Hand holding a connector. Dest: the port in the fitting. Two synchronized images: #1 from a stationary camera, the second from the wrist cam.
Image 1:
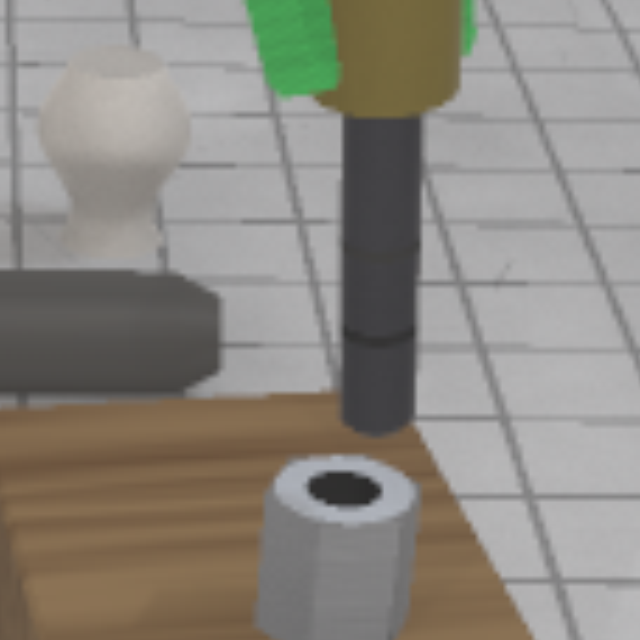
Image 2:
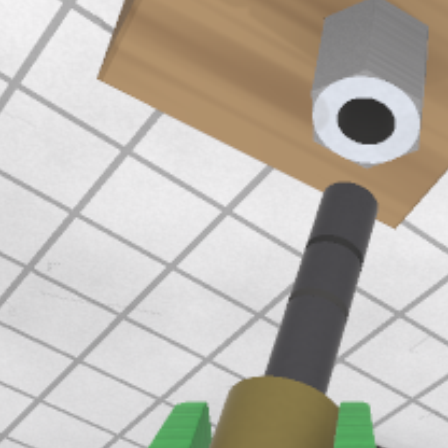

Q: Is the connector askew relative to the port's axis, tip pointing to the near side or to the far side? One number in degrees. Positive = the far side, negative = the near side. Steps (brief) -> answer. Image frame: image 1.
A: If it were straight, the connector would be seen about 63° from end-on
It's seen about 58° from end-on
Its tail end leans 63 - 58 = 5° to the near side, so its tip points to the far side
Answer: +5
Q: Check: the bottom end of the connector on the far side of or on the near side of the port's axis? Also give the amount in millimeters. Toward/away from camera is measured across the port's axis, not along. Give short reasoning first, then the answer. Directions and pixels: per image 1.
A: Image 1: tip at (377, 422), port at (343, 489)
Image 2: tip at (352, 197), port at (366, 121)
Let g be the gap along the axis, d the offset away from image 1's camera, and s the offset to the right in image 1
s ≈ 2.3 mm
In image 1 it looks 5.7 mm out along the axis: 0.88 g + 0.47 d = 5.7
In image 2 it looks 8.3 mm out along the axis: 0.64 g - 0.58 d + 0.5 s = 8.3
Solving: g = 8.2 mm, d = -3.3 mm
Answer: 3.3 mm to the near side
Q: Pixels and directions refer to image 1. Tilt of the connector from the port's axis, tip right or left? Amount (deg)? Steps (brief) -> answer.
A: Tip at (377, 422)
30 mm back along its center line: (383, 83)
If it were straight, that would be at (412, 70)
The difference has a component of 27.6 px left
At about 13.1 px/mm, that's 27.6 / 13.1 = 2.1 mm
Its tail end leans asin(2.1 / 30) = 4° that way, so its tip points right
Answer: 4 deg right
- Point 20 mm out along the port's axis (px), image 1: (364, 271)
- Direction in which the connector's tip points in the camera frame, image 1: [0.06, 0.74, 0.67]
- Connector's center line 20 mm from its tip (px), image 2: (310, 334)
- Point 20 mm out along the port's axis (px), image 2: (348, 250)
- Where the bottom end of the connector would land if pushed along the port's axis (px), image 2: (359, 147)
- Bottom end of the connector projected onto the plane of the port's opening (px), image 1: (368, 510)
